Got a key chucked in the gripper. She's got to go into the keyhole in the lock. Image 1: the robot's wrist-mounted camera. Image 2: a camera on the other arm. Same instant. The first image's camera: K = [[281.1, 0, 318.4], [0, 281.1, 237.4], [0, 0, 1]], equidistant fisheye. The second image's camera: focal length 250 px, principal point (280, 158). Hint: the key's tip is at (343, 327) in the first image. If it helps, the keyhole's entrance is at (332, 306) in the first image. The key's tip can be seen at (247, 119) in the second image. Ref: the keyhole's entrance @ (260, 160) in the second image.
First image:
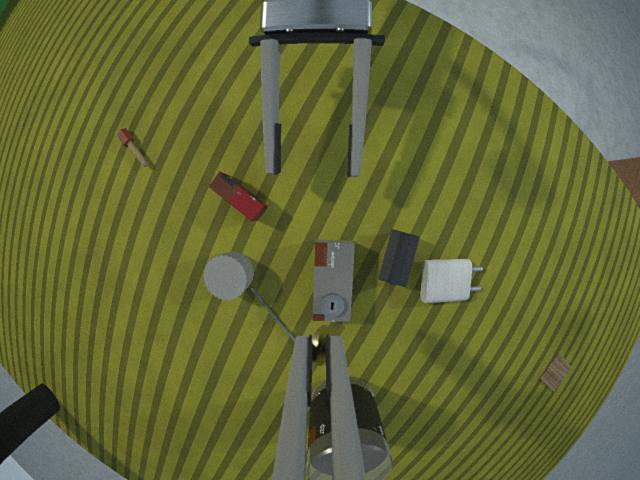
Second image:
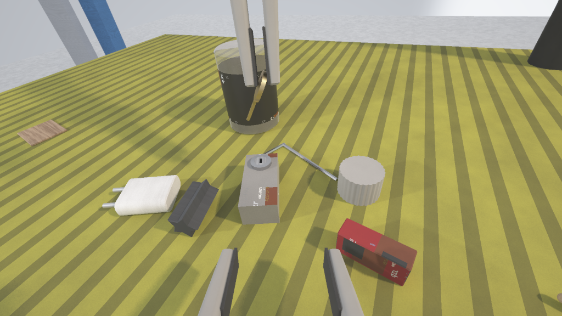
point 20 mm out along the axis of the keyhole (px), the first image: (333, 314)
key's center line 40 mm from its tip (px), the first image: (315, 352)
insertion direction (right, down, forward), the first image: [0.00, -0.09, 1.00]
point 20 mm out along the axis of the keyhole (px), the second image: (257, 142)
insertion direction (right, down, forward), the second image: [0.07, 0.77, 0.63]
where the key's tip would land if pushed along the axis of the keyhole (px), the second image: (255, 161)
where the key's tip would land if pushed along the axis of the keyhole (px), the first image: (338, 305)

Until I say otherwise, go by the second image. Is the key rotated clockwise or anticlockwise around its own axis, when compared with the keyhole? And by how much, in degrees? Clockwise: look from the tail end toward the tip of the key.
Hard to tell from this view: somewhere between 7 degrees clockwise and 26 degrees anticlockwise. I'd look again from closer, or from another side.

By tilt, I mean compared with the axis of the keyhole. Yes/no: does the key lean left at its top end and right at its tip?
no

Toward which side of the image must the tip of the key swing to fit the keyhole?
Right

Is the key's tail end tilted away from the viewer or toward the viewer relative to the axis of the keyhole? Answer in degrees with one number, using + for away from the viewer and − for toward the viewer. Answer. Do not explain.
-6

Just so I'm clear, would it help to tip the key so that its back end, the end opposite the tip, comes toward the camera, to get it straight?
No

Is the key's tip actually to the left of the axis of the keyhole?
yes

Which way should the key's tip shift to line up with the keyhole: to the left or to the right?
right
